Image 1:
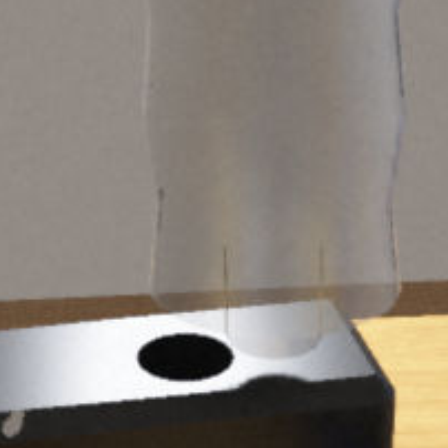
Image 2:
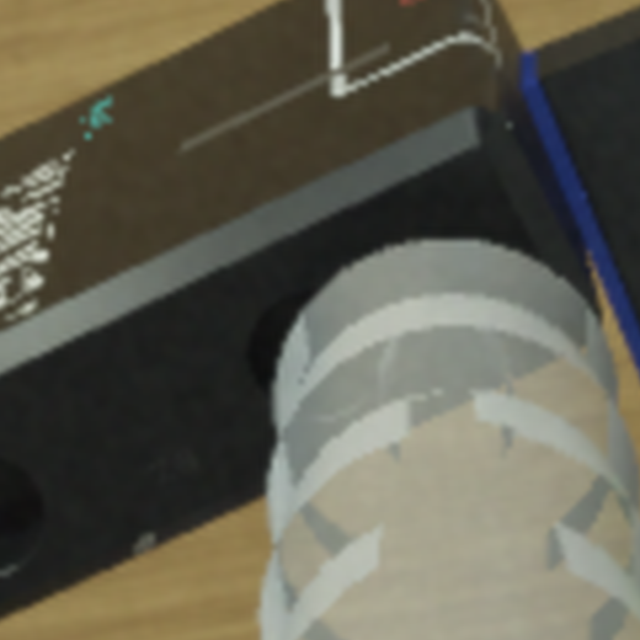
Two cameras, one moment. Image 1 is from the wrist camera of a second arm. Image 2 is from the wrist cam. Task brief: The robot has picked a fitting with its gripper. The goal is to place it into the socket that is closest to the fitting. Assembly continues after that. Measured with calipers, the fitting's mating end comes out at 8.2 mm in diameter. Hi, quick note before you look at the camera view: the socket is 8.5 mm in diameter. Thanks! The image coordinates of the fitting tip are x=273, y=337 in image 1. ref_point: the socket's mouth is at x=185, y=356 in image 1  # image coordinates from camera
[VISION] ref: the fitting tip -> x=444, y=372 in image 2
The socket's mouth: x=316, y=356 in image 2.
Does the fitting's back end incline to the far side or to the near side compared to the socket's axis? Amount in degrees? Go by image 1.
Far side, 2°
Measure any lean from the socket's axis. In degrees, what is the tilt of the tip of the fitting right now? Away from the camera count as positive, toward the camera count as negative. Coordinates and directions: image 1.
-2°
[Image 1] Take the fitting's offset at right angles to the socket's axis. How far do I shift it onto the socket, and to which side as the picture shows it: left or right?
7.7 mm to the left
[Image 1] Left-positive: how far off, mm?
-7.7 mm
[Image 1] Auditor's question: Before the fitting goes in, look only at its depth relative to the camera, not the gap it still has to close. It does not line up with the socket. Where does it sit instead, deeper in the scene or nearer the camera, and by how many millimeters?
Nearer the camera, 2.0 mm
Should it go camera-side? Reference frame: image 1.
No.
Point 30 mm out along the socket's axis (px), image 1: x=177, y=32
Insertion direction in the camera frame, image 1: [0.07, 0.91, 0.41]
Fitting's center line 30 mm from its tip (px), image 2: x=460, y=569
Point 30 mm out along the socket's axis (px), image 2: x=320, y=563
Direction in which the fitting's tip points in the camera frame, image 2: [-0.01, -0.30, 0.95]
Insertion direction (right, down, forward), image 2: [-0.03, -0.33, 0.94]
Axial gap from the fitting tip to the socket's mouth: 3.1 mm
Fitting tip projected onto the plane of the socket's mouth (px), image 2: x=442, y=353
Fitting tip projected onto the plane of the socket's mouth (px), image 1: x=273, y=368
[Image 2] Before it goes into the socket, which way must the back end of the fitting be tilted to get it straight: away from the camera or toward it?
The back end must be tilted 2° away from the camera.
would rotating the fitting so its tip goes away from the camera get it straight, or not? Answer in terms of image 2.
no
